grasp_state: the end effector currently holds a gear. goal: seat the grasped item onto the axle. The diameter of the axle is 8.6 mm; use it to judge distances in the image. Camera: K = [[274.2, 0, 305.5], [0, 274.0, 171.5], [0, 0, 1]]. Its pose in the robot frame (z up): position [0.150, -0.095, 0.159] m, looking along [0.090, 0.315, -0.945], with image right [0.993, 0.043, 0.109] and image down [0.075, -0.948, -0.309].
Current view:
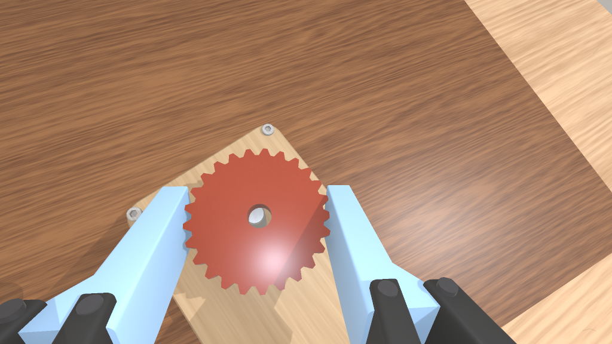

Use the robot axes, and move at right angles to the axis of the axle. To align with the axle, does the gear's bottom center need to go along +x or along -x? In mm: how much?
-x, 3 mm

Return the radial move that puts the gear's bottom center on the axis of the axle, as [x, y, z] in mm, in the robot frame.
[-2.7, 2.2, 0.0]

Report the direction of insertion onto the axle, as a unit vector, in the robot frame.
[0.00, 0.00, -1.00]

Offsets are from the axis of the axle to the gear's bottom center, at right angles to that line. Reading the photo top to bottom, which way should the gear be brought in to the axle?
Toward the top

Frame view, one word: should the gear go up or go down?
up

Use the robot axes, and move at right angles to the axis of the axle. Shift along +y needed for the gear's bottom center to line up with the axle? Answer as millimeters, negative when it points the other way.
2

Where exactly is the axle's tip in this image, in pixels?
(254, 213)

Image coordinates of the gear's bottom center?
(260, 218)

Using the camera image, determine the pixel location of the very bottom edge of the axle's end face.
(253, 222)

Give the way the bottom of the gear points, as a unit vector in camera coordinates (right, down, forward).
[-0.11, 0.31, 0.94]

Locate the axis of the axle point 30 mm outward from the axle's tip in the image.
(247, 197)

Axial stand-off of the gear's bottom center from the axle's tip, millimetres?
Unclear when looking along the axis: roughly 0 to 6 mm. A side view would settle it.

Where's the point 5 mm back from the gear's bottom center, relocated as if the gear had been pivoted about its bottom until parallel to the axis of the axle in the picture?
(259, 217)

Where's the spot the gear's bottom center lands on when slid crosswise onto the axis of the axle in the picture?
(254, 213)

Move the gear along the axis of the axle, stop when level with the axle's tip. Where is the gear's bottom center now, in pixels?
(260, 219)
